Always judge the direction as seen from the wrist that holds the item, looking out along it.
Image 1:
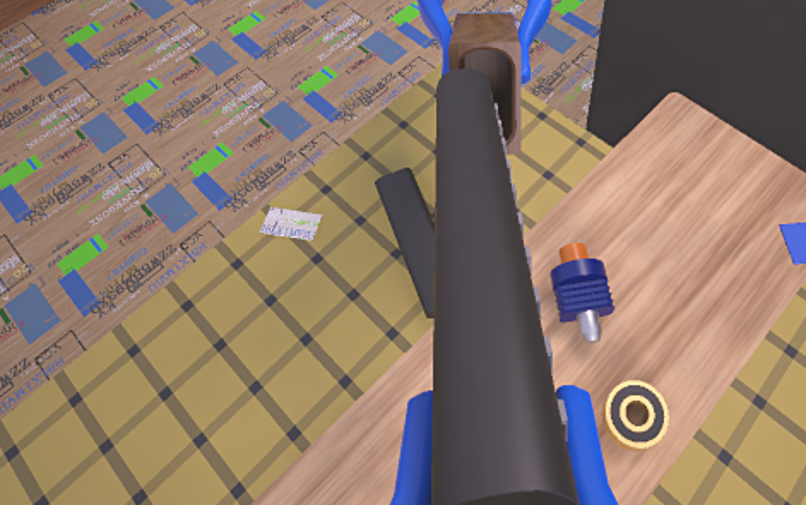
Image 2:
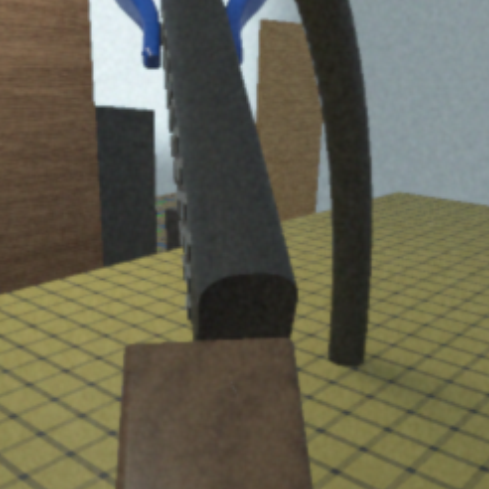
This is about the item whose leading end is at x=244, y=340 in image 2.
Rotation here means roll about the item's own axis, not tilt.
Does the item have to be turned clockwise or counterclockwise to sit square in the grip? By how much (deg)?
clockwise, 3°

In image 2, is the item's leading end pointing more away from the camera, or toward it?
toward

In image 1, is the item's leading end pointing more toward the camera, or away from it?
away
